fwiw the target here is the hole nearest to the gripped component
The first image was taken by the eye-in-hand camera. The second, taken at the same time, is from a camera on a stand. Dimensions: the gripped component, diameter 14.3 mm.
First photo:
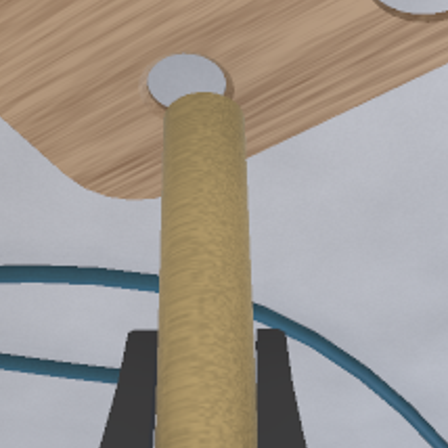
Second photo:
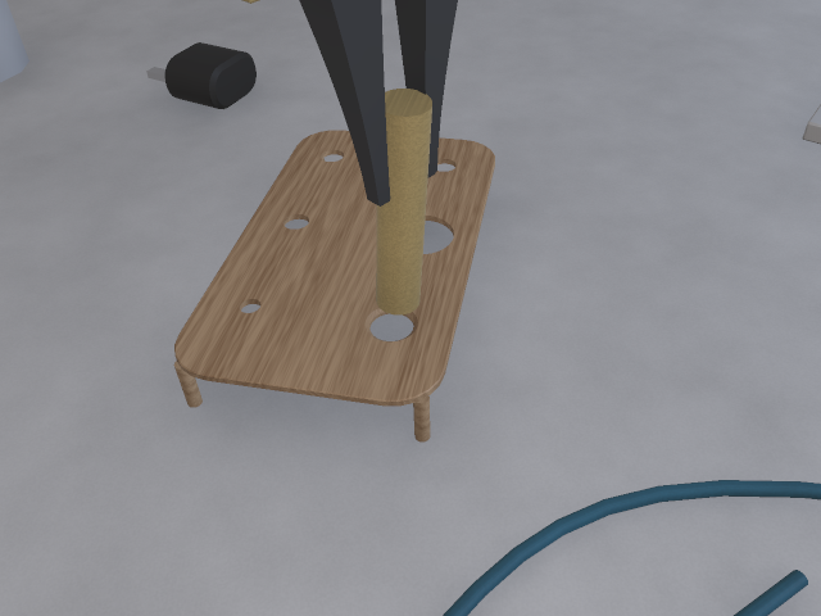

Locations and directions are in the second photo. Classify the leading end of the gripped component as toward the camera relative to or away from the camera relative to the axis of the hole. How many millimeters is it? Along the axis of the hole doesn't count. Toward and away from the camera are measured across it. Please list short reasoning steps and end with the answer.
The second photo: leading end at (398, 299), hole at (391, 323)
The first photo: leading end at (204, 121), hole at (186, 90)
Let g be the gap along the axis, d the offset away from the second photo's camera, and s the offset to the right in the second photo
s ≈ 2.6 mm
In the second photo it looks 7.5 mm out along the axis: 0.73 g + 0.69 d = 7.5
In the first photo it looks 5.3 mm out along the axis: 0.64 g - 0.61 d + 0.46 s = 5.3
Solving: g = 8.4 mm, d = 2.0 mm
=> Away, 2.0 mm
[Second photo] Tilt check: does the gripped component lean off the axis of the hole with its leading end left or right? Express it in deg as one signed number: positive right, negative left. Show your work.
Leading end at (398, 299)
50 mm back along its center line: (402, 170)
If it were straight, that would be at (390, 166)
The difference has a component of 11.9 px right
At about 3.58 px/mm, that's 11.9 / 3.58 = 3.3 mm
Its back end leans asin(3.3 / 50) = 4° that way, so its leading end points left
=> -4
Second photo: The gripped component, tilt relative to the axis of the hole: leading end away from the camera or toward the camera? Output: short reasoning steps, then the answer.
Leading end at (398, 299)
50 mm back along its center line: (402, 170)
If it were straight, that would be at (390, 166)
The difference has a component of 4.4 px toward the camera
At about 1.91 px/mm, that's 4.4 / 1.91 = 2.3 mm
Its back end leans asin(2.3 / 50) = 3° that way, so its leading end points away from the camera
=> Away
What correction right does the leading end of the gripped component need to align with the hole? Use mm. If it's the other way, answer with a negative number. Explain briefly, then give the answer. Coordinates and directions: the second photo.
Leading end at (398, 299), hole at (391, 323)
Gap along the axis ≈ 8.3 mm
Pushed straight in, it lands at (399, 318)
Its miss has a component of 7.9 px right
Scale that way ≈ 3.03 px/mm
Offset = 7.9 / 3.03 = 2.6 mm
=> -2.6
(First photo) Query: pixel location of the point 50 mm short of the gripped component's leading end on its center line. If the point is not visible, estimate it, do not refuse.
(206, 370)
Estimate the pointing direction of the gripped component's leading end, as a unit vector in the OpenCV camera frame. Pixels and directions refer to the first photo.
[-0.04, -0.80, 0.59]
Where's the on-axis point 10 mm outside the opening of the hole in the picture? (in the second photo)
(389, 300)
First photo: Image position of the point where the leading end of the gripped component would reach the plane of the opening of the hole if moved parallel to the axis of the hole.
(204, 90)
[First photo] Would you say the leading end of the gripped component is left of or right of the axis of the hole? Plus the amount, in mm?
Right, 3.4 mm
